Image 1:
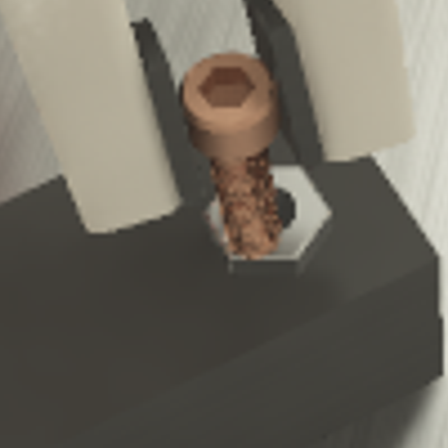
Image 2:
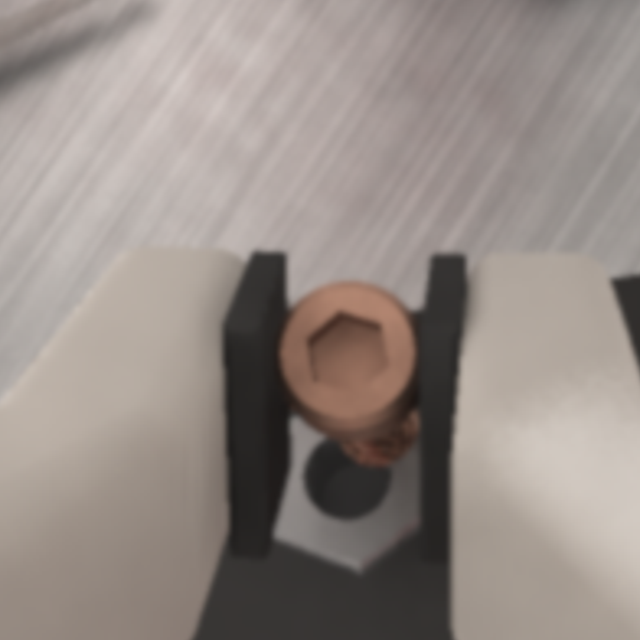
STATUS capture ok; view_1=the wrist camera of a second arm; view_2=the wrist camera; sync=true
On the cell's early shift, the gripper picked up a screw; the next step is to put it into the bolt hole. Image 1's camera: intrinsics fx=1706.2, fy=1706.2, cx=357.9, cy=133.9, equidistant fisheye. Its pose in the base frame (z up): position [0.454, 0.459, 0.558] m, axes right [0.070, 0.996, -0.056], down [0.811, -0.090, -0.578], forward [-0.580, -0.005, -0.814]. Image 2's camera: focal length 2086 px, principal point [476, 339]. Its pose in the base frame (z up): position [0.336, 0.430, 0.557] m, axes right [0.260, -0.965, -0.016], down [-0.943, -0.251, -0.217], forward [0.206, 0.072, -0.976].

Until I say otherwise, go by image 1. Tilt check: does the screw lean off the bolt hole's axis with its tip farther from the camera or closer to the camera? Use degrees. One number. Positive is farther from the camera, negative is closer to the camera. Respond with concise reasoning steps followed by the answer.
If it were straight, the screw would be seen about 33° from end-on
It's seen about 33° from end-on
Its back end leans 33 - 33 = 0°
Answer: 0
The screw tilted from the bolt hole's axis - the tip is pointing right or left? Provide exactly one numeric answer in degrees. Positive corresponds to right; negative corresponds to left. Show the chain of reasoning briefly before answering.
Tip at [253, 236]
20 mm back along its center line: [233, 124]
If it were straight, that would be at [231, 125]
The difference has a component of 2.1 px right
At about 10.54 px/mm, that's 2.1 / 10.54 = 0.2 mm
Its back end leans asin(0.2 / 20) = 1° that way, so its tip points left
Answer: -1
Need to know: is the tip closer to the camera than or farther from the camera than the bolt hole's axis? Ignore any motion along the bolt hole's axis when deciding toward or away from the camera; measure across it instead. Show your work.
Tip at [253, 236], bolt hole at [266, 210]
Gap along the axis ≈ 1.2 mm
Pushed straight in, it lands at [255, 242]
Its miss has a component of 29.6 px closer to the camera
Scale that way ≈ 7.94 px/mm
Offset = 29.6 / 7.94 = 3.7 mm
Answer: Closer
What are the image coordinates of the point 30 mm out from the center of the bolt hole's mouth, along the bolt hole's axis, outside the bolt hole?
[233, 34]
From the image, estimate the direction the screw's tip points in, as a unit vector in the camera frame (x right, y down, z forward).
[0.05, 0.58, 0.81]
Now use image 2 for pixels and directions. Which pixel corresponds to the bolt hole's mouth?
[347, 476]
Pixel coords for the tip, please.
[378, 426]
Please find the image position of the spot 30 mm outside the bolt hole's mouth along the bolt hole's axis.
[308, 398]
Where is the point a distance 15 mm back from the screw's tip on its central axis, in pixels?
[361, 386]
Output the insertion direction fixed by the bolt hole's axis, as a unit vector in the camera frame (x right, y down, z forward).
[0.02, 0.22, 0.98]
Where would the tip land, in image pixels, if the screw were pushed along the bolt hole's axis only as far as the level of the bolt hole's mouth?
[379, 429]
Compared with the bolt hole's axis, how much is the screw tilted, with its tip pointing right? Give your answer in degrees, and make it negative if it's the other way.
1
